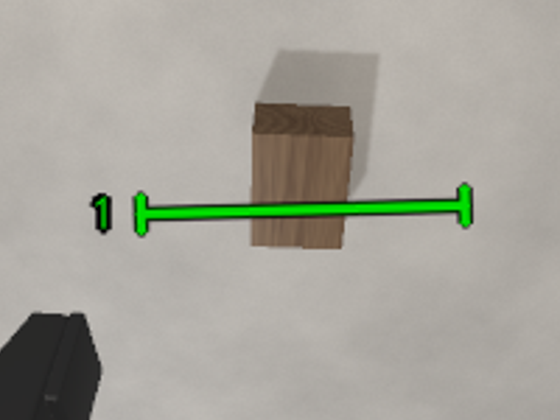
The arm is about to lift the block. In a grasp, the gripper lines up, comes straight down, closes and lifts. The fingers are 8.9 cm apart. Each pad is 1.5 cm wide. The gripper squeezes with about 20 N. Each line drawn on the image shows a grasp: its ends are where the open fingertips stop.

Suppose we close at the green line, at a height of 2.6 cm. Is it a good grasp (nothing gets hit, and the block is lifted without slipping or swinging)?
No
